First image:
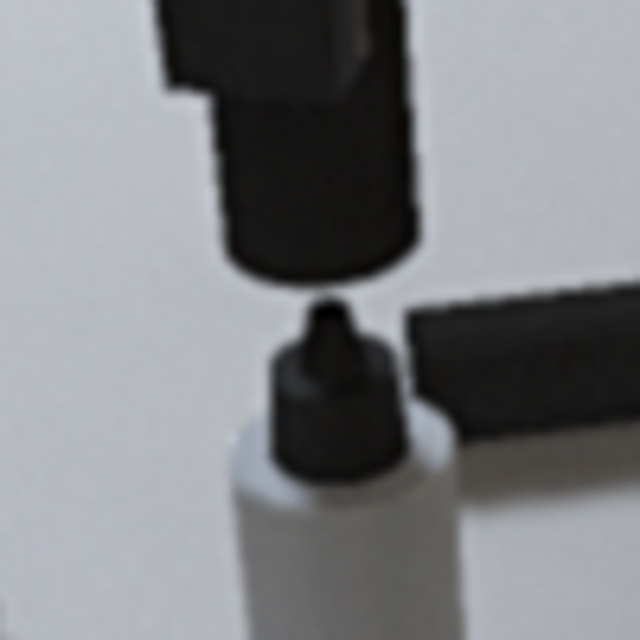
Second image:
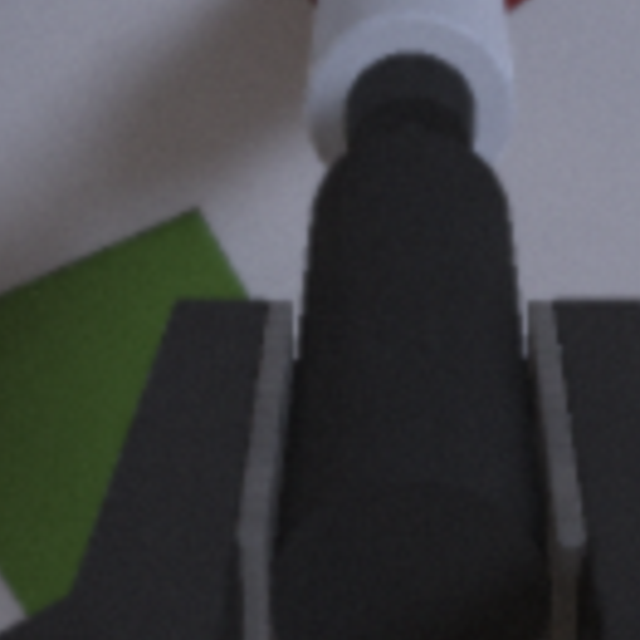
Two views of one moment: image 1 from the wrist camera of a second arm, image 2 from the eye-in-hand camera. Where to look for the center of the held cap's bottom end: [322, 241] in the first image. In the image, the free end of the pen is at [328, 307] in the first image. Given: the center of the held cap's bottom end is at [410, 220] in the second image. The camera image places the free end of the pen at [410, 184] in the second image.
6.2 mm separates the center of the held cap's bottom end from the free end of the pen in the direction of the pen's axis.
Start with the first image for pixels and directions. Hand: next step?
It's lined up and straight, so push it straight on.
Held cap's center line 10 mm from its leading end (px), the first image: [313, 132]
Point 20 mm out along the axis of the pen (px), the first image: [309, 89]
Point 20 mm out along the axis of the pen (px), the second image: [410, 312]
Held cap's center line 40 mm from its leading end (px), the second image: [410, 548]
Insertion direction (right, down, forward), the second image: [0.00, -0.31, 0.95]
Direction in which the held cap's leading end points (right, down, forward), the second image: [0.00, -0.31, 0.95]
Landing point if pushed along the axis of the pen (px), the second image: [410, 184]
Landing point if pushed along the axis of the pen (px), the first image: [328, 307]
